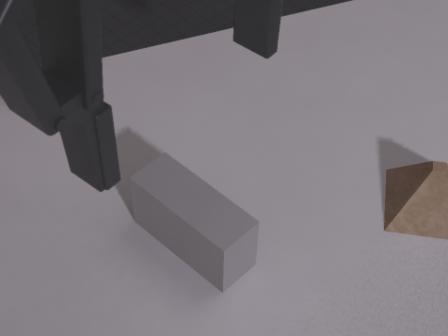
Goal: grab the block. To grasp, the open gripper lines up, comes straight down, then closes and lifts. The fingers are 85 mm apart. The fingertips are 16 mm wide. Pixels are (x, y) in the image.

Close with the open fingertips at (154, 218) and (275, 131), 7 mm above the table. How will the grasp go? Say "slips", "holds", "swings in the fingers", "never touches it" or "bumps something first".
bumps something first
